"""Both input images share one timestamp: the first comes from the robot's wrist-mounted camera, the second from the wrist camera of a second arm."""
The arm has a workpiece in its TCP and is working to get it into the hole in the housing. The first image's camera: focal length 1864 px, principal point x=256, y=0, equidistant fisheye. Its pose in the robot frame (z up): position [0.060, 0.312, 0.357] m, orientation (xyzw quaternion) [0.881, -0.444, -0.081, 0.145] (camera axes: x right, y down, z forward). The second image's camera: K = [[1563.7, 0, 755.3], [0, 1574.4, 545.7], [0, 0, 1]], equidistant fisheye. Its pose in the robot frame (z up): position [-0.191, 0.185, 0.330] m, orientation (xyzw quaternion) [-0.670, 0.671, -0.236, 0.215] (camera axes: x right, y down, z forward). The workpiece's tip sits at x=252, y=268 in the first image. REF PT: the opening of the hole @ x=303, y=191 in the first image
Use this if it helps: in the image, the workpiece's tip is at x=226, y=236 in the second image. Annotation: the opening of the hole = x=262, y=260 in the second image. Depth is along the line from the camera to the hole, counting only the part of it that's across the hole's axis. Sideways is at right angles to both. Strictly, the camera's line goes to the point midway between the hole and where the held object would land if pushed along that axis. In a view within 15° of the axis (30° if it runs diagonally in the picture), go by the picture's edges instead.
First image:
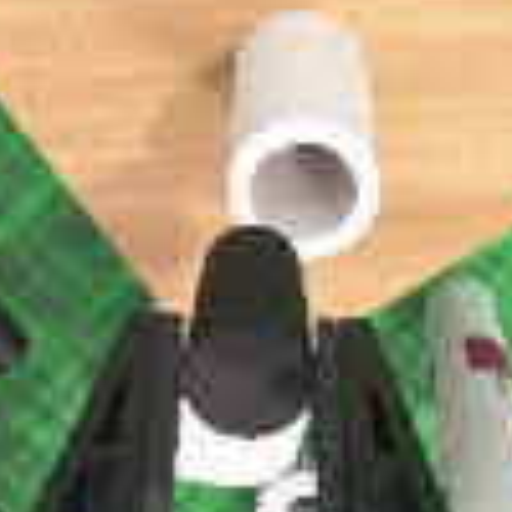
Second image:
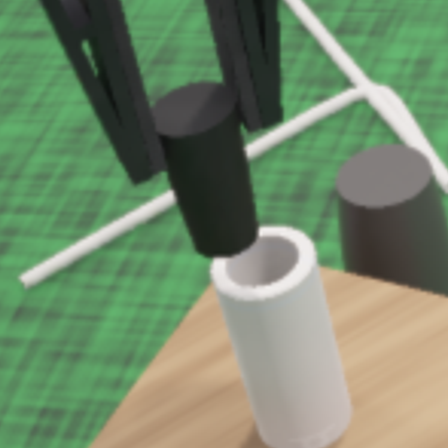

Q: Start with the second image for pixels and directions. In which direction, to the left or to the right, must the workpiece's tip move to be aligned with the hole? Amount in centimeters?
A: right, 0.4 cm
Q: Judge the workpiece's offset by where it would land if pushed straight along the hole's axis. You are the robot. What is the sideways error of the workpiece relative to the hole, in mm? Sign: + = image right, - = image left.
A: -4 mm
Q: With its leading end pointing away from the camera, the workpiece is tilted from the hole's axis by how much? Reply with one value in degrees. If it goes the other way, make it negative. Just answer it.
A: 0
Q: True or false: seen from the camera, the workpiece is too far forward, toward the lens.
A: True
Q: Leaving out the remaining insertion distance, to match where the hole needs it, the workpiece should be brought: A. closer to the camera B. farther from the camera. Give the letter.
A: B
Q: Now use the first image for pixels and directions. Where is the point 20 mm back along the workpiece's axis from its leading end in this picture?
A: x=249, y=360
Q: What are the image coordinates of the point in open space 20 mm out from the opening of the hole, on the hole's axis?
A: x=305, y=273
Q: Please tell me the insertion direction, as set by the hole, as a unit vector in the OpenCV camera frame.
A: [0.01, -0.33, 0.95]
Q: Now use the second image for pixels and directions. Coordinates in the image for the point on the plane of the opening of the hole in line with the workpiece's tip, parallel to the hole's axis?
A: x=241, y=289
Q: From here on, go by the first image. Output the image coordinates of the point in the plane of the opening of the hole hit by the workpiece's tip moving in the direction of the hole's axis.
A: x=253, y=223
